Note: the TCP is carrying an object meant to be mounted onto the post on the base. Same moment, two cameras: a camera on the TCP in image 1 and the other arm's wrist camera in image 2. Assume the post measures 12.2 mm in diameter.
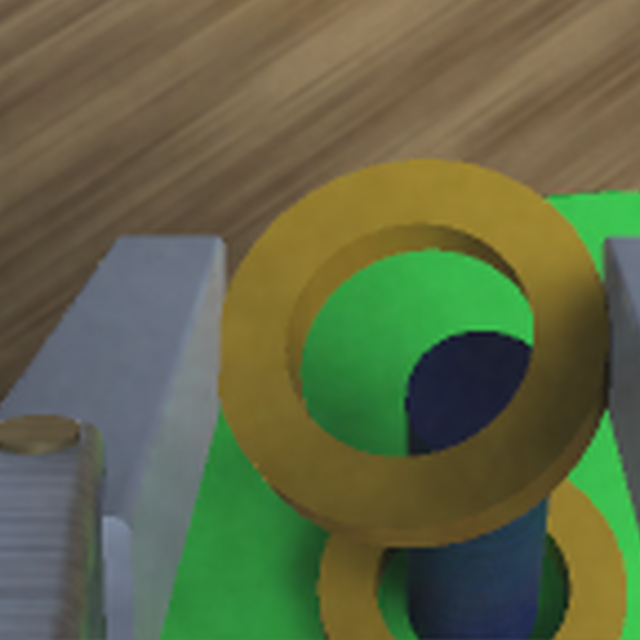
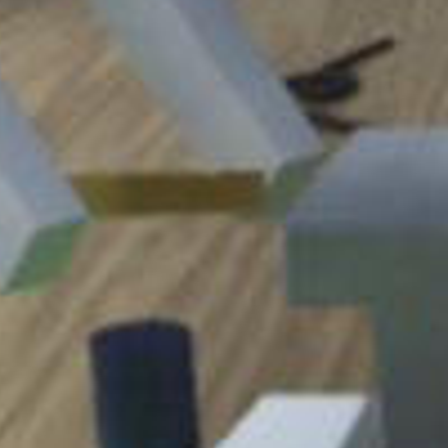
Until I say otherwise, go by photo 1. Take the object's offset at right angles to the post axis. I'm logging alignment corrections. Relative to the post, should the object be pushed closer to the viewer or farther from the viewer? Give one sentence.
It should be pushed farther from the viewer.
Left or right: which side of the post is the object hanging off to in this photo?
left
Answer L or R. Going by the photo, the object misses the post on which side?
L
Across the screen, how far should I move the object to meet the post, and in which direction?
4.8 mm to the right
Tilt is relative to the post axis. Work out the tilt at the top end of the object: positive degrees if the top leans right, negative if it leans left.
-10°
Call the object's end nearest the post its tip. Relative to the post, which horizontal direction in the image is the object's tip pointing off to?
Right
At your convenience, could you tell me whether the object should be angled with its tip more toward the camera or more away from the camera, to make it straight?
Toward
